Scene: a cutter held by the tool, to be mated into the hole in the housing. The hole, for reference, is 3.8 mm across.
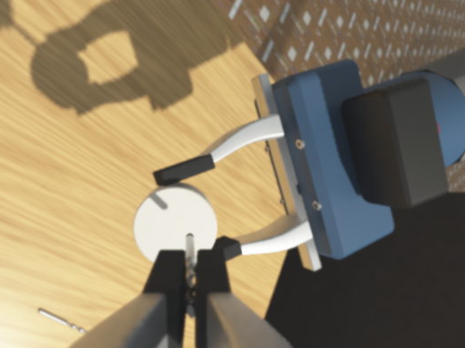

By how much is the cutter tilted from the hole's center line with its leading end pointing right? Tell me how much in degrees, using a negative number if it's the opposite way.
0

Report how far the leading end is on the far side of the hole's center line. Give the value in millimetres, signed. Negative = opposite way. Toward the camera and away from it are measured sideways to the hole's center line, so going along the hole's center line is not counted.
-4

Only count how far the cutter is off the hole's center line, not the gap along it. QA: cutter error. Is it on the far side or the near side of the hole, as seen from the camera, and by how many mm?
Near side, 4 mm

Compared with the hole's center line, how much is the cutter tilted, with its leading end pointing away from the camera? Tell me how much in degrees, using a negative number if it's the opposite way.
+1

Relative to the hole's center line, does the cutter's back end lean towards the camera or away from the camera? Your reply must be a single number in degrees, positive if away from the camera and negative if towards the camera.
-1

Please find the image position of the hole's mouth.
[189, 237]

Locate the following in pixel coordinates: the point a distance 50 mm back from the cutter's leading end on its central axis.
[190, 290]

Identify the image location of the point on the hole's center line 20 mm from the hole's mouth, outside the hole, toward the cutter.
[190, 250]

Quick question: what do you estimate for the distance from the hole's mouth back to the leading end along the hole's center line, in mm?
16 mm

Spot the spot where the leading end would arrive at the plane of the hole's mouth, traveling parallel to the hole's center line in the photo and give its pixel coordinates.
[189, 229]
